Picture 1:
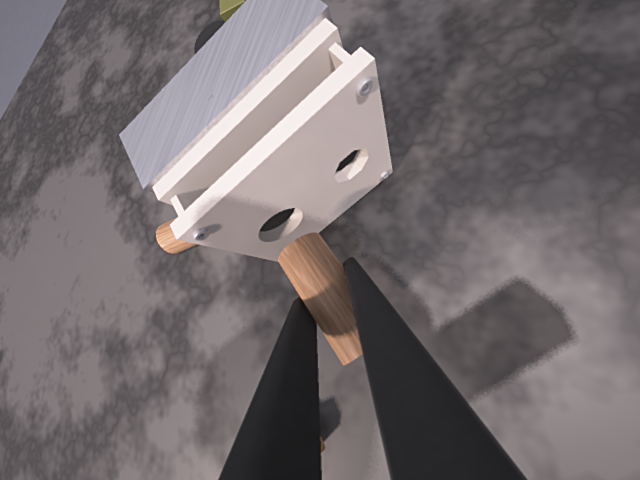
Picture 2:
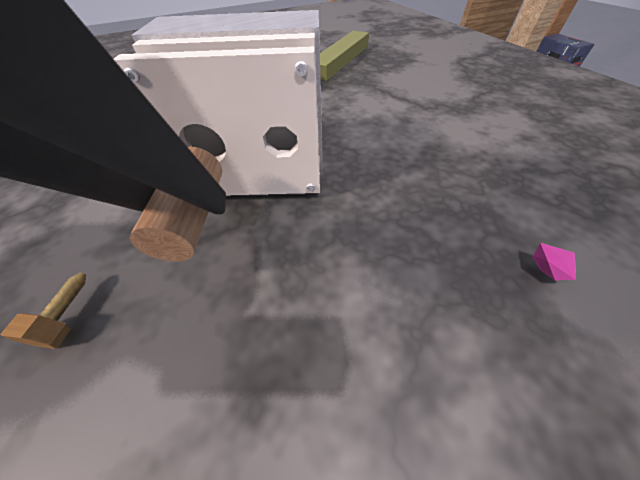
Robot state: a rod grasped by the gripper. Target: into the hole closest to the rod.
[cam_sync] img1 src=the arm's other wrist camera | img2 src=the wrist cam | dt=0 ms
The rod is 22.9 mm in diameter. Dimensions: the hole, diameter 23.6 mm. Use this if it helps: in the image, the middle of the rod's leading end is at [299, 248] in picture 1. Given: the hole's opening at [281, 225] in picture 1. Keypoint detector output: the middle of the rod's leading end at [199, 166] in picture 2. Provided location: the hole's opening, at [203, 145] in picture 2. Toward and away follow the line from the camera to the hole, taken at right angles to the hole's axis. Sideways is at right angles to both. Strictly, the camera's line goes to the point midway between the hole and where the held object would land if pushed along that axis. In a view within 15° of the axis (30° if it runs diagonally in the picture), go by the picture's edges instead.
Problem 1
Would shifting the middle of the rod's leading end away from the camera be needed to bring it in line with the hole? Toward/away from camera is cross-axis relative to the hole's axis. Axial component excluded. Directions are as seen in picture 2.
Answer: no
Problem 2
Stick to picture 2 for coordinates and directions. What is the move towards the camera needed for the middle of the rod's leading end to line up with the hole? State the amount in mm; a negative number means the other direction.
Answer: 3
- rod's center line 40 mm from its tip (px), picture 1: [350, 323]
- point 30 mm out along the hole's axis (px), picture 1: [316, 277]
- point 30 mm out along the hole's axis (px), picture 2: [185, 181]
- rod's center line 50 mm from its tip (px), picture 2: [164, 243]
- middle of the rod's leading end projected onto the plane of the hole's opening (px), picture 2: [206, 151]
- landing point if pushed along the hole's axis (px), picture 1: [285, 227]
